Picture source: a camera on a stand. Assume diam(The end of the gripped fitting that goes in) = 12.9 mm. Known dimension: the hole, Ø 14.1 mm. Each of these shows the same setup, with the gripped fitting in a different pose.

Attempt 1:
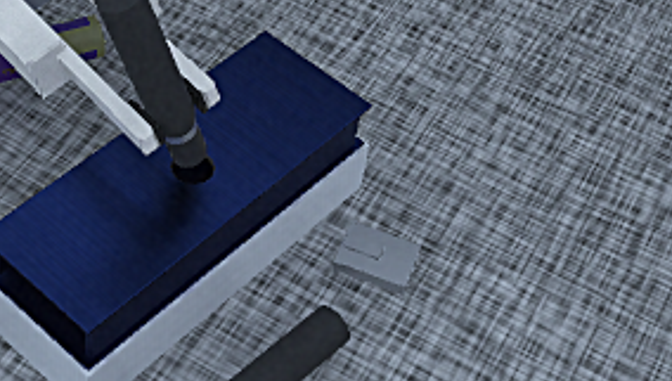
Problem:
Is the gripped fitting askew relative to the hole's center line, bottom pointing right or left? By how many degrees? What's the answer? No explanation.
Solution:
18 degrees right
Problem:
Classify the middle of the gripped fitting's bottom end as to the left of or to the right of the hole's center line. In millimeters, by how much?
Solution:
1.5 mm left
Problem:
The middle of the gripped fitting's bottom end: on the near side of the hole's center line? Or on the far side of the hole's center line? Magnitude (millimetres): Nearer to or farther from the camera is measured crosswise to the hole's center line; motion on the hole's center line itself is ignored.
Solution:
2.4 mm to the near side
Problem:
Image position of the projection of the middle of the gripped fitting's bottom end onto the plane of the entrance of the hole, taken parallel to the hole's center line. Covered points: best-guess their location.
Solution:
[188, 172]
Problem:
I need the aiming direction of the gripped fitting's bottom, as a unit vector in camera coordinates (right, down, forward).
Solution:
[0.26, 0.64, 0.72]
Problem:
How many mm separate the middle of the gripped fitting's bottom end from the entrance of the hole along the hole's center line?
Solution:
10.3 mm

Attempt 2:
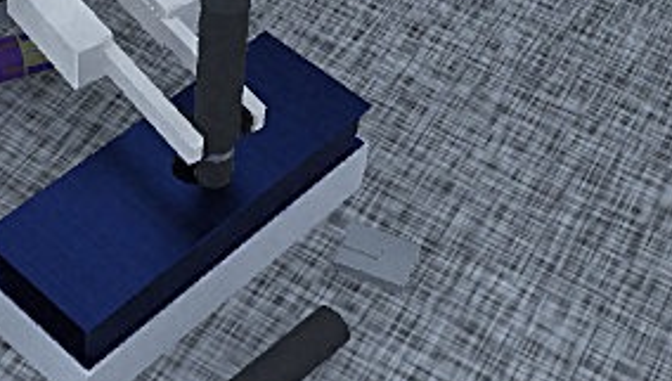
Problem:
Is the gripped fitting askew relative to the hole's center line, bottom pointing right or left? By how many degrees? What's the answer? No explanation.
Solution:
1 degree right
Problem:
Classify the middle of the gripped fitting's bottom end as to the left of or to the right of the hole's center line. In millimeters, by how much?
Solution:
7.6 mm right
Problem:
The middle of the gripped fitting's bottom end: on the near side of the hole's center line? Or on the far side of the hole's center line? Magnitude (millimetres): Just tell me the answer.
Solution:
3.0 mm to the near side
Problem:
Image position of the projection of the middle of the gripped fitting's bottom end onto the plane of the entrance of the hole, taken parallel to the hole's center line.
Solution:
[213, 175]
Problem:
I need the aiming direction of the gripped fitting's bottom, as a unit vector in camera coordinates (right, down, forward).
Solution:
[-0.03, 0.73, 0.68]
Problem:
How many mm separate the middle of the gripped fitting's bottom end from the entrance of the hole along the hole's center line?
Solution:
0.4 mm

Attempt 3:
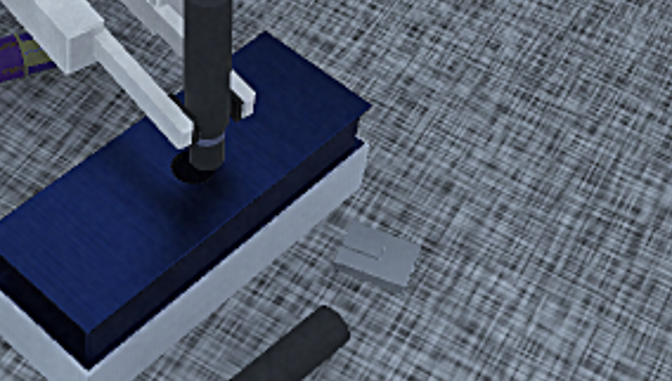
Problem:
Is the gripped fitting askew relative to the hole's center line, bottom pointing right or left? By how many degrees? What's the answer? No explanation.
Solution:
3 degrees right
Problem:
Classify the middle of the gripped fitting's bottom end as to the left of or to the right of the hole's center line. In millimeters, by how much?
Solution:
4.5 mm right
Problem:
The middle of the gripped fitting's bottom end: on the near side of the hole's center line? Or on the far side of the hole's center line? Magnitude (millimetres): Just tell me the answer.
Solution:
4.6 mm to the far side
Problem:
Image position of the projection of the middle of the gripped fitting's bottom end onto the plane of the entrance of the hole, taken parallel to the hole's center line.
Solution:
[206, 158]
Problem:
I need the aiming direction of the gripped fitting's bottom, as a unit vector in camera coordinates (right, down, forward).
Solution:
[0.00, 0.69, 0.72]
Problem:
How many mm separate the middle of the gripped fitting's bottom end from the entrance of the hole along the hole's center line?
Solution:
0.5 mm
